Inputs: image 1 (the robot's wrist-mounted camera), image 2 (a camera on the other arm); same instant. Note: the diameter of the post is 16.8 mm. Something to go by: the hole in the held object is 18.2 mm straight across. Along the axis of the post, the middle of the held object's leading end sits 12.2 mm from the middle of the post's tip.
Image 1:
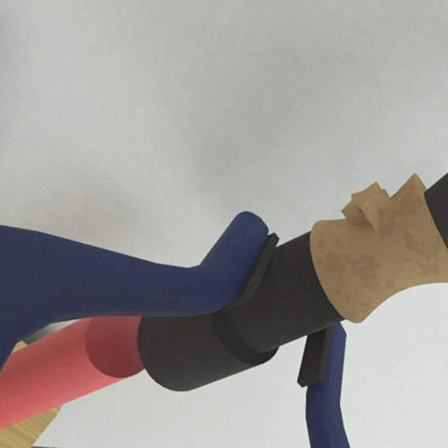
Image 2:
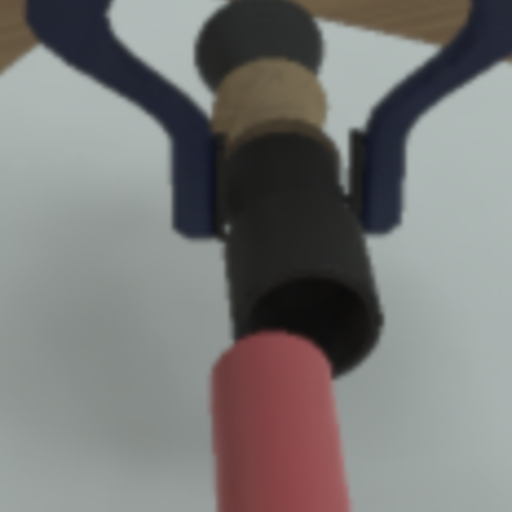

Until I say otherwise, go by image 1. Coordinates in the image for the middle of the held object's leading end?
(183, 338)

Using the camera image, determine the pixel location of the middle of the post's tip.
(124, 338)

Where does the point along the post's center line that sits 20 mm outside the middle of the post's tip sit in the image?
(190, 308)

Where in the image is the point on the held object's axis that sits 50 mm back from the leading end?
(379, 253)

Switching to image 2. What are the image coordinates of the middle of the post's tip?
(270, 382)

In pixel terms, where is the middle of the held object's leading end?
(308, 328)

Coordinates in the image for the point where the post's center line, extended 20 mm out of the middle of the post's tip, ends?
(261, 297)

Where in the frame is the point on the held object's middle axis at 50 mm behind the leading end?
(276, 145)

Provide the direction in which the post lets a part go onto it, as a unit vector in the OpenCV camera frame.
[-0.03, 0.57, -0.82]

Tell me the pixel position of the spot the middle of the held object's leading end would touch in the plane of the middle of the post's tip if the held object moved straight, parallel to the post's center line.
(315, 381)

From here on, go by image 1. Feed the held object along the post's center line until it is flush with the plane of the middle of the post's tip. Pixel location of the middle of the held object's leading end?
(144, 355)

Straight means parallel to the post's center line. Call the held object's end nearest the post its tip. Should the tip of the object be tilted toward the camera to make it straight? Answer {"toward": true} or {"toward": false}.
{"toward": true}

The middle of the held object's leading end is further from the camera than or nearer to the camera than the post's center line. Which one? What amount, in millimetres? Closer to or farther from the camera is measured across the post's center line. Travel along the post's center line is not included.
further, 3 mm

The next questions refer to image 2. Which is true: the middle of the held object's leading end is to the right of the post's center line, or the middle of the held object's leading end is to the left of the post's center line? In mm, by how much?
right, 6 mm

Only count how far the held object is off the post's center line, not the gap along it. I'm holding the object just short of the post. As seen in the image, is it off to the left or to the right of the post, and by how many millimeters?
To the right, 6 mm
